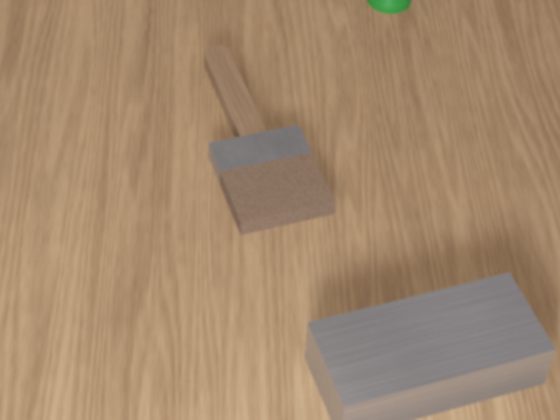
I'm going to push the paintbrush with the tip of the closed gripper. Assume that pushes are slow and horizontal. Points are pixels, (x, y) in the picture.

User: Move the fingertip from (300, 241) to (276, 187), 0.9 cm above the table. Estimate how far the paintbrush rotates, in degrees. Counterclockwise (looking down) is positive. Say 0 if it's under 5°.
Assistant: 0
